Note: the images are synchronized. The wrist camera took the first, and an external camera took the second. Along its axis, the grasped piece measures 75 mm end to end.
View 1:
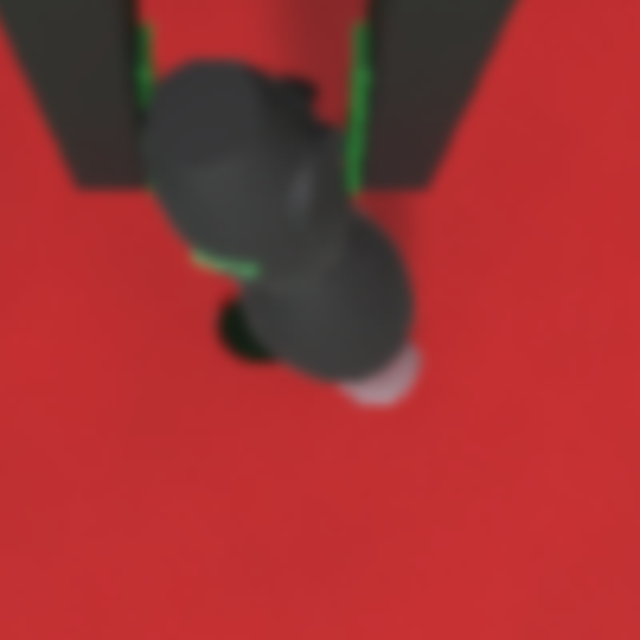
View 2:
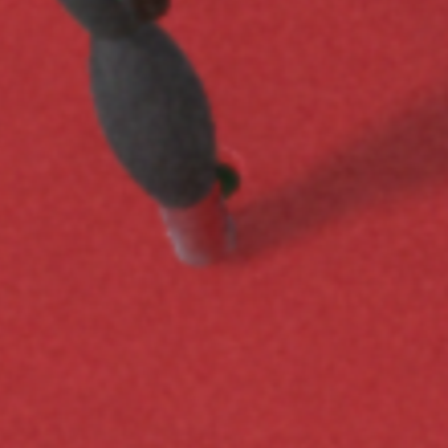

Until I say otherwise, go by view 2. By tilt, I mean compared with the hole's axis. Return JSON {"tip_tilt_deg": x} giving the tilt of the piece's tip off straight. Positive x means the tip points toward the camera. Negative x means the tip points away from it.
{"tip_tilt_deg": 8}
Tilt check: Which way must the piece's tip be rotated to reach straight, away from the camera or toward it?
The tip must be rotated 8° away from the camera.
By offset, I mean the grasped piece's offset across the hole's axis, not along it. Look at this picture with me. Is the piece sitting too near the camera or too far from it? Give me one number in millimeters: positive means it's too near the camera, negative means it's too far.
+12 mm
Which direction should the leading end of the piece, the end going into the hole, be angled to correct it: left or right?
left
